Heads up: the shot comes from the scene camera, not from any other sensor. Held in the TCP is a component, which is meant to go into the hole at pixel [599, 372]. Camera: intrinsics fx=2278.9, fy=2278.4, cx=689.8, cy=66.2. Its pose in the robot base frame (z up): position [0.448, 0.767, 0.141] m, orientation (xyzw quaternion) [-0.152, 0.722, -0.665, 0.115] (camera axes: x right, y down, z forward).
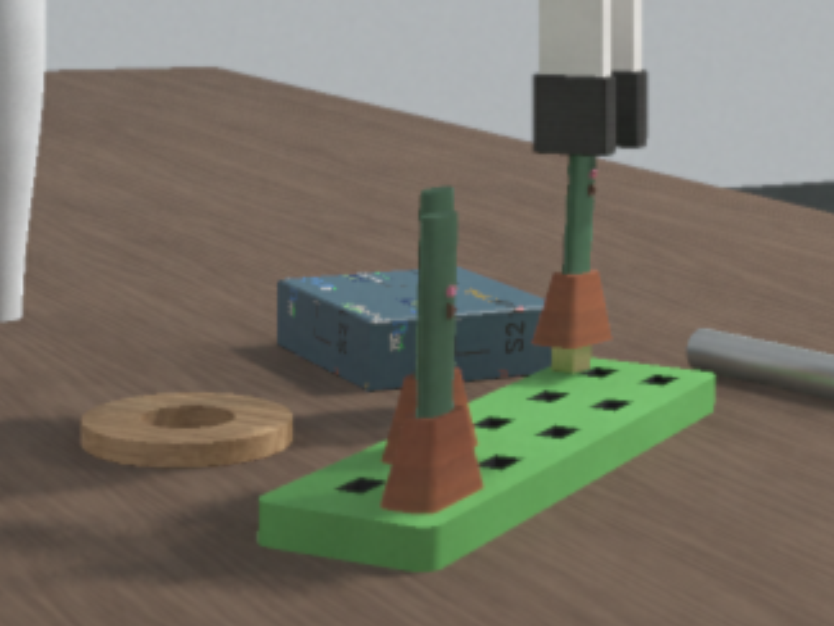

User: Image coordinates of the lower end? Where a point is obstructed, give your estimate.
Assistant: [570, 369]

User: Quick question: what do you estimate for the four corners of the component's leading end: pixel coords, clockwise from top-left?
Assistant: [551, 370], [568, 366], [589, 368], [572, 373]

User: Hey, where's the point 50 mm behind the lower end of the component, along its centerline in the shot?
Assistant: [581, 176]

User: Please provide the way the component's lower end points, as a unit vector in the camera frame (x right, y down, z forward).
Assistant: [-0.06, 1.00, 0.02]

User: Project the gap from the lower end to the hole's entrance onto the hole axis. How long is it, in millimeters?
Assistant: 1.0 mm

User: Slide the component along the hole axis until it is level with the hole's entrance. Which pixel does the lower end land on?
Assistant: [570, 373]

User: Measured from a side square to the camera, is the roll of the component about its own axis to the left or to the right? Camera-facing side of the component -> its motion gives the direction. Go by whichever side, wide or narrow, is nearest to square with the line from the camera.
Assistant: Left

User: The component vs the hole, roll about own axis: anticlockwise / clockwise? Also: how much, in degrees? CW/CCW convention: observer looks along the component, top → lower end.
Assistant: Unclear from this view: somewhere between 20° clockwise and 10° anticlockwise. A closer look or another angle would help.

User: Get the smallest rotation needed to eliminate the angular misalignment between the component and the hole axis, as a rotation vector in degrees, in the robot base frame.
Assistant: [-4, 0, 0]

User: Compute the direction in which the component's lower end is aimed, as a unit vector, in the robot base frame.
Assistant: [0.00, 0.07, -1.00]

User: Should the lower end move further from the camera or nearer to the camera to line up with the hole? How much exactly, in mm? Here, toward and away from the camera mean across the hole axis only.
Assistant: Hard to tell from this view: probably between 9.0 mm nearer and 4.0 mm further. I'd look again from closer, or from another side.

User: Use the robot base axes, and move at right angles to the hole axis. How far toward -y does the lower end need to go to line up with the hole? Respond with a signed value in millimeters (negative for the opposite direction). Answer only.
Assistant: 5.2

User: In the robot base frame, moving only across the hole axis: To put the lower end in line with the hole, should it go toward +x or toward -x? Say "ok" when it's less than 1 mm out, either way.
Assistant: -x

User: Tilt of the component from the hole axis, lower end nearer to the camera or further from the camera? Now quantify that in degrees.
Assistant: Nearer, 4°

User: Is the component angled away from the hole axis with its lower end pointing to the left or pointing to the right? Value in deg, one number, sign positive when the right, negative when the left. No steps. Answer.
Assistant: -1

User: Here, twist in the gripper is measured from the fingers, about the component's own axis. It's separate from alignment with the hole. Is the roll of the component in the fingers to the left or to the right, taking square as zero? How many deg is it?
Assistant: Hard to tell from this view: probably between 16° left and 14° right. I'd look again from closer, or from another side.
